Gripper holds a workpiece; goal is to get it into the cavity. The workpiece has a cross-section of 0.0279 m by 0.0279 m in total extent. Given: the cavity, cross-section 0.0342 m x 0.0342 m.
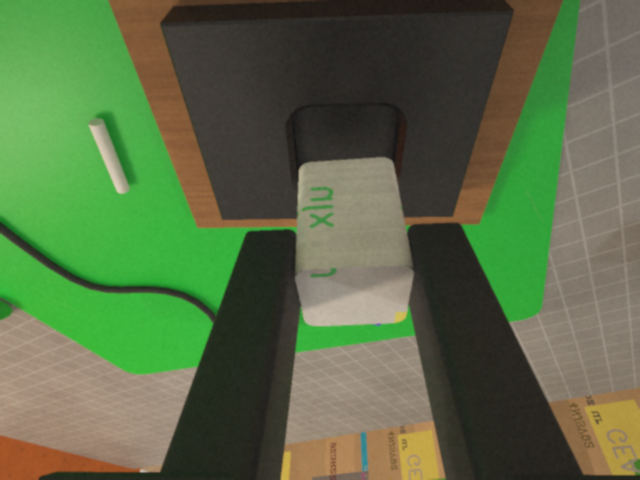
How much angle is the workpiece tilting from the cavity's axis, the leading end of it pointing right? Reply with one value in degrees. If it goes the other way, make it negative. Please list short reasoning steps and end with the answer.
Leading end at (347, 194)
30 mm back along its center line: (352, 273)
If it were straight, that would be at (350, 270)
The difference has a component of 2.6 px right
At about 3.79 px/mm, that's 2.6 / 3.79 = 0.7 mm
Its rear end leans asin(0.7 / 30) = 1° that way, so its leading end points left
So: -1
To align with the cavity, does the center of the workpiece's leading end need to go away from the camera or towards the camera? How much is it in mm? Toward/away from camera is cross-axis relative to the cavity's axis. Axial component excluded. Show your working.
Leading end at (347, 194), cavity at (345, 156)
Gap along the axis ≈ 15.0 mm
Pushed straight in, it lands at (345, 165)
Its miss has a component of 8.6 px away from the camera
Scale that way ≈ 2.43 px/mm
Offset = 8.6 / 2.43 = 3.5 mm
So: towards, 3.5 mm
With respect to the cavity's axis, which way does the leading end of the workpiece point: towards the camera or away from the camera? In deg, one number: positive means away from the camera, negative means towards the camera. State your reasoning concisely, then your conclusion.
If it were straight, the workpiece would be seen about 41° from end-on
It's seen about 44° from end-on
Its rear end leans 44 - 41 = 3° away from the camera, so its leading end points towards the camera
So: -3
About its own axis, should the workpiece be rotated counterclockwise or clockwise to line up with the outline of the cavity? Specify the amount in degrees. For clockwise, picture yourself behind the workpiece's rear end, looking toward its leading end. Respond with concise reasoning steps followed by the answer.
Across its leading end, its midline runs from (303, 197) to (391, 191)
Matched to the cavity, that would run from (302, 195) to (391, 193)
So it's rolled about 2° counterclockwise
So: clockwise, 2°
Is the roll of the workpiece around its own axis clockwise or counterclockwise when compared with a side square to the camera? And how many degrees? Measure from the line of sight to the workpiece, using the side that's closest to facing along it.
clockwise, 1°
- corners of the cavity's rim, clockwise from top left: (289, 111), (403, 108), (392, 194), (298, 195)
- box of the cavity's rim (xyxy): [289, 108, 403, 195]
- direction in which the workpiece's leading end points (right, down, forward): [-0.01, -0.77, 0.63]
